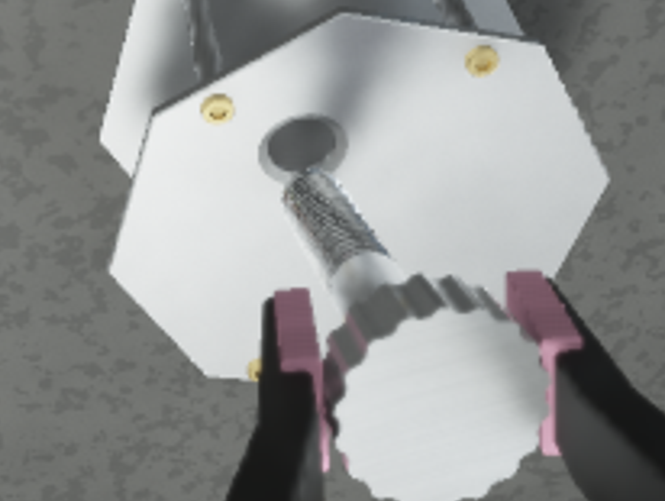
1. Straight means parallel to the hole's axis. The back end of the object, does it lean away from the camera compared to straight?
No
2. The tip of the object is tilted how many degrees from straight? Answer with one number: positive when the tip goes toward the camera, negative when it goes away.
-18°
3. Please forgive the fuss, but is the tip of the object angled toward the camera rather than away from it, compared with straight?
No
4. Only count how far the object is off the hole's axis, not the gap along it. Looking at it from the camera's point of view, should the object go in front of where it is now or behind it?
front
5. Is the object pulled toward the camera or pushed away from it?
pushed
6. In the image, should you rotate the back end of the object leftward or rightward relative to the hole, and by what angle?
Leftward, 7°
